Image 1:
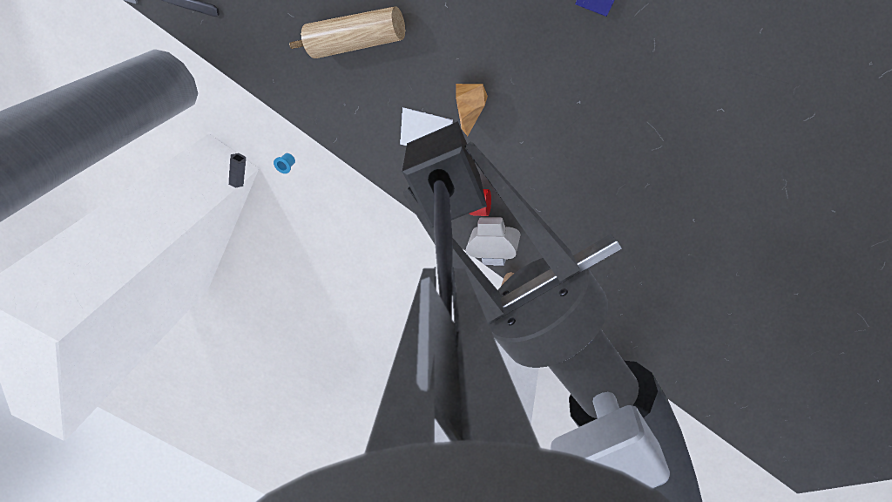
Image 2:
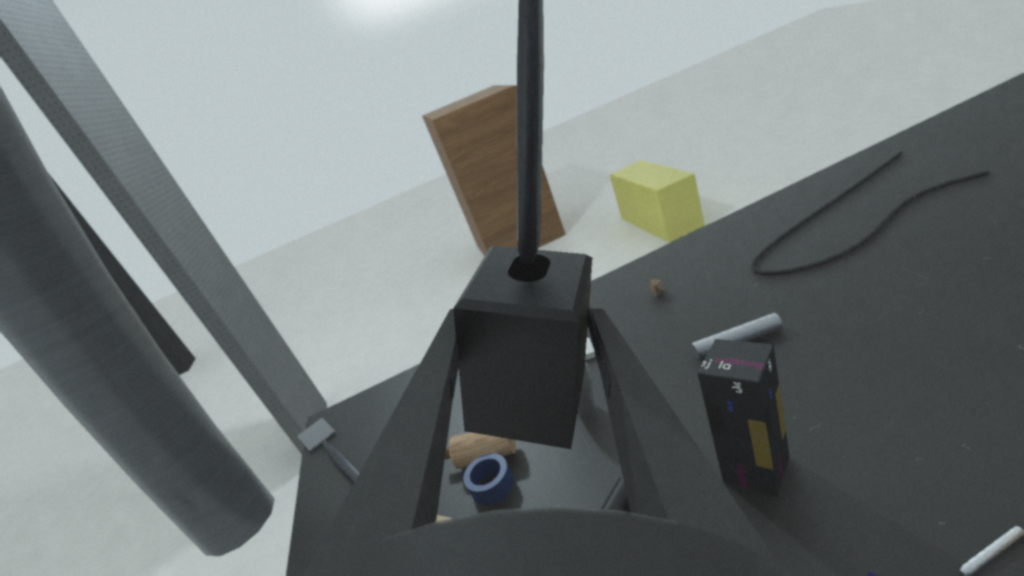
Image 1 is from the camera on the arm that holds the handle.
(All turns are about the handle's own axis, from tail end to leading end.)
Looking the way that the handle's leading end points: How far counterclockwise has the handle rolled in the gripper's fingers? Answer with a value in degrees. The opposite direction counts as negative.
25
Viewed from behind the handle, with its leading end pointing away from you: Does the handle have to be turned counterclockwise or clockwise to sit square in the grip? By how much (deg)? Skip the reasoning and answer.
Clockwise, 25°
